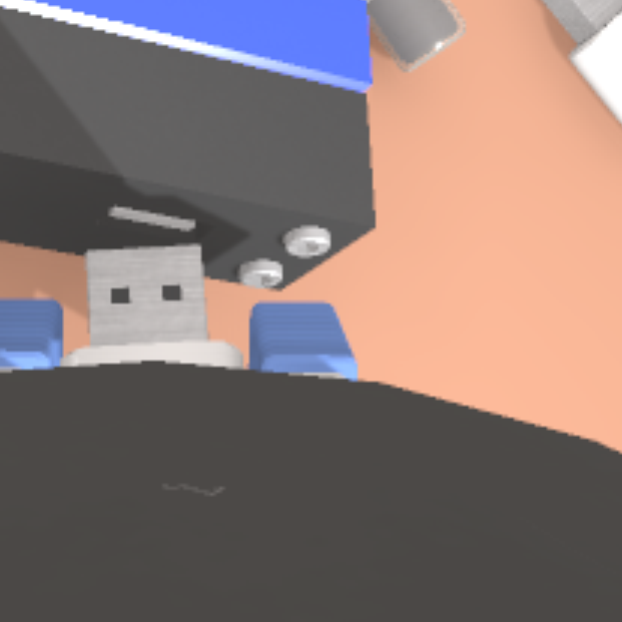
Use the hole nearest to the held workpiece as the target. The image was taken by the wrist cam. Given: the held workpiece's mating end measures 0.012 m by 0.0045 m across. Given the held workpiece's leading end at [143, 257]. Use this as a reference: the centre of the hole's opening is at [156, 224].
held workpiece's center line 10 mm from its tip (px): [148, 341]
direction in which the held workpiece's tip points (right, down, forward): [-0.04, -0.89, 0.45]
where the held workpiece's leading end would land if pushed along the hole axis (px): [142, 222]
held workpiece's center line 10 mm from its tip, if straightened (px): [144, 346]
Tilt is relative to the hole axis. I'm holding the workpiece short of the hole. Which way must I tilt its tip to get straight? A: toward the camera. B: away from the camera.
A
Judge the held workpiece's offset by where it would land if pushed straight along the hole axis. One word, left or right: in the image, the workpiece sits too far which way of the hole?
left
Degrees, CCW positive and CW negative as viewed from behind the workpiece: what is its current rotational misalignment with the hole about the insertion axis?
26°
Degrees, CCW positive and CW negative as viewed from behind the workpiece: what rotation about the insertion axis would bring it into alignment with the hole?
-26°
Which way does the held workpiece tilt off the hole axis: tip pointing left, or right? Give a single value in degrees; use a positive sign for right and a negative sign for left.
-3
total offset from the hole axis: 1.6 mm
